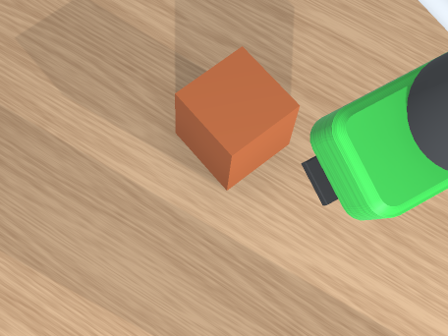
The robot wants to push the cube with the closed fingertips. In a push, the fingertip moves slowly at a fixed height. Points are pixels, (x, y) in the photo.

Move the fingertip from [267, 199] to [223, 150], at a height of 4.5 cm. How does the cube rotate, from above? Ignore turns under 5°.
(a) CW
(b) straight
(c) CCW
a
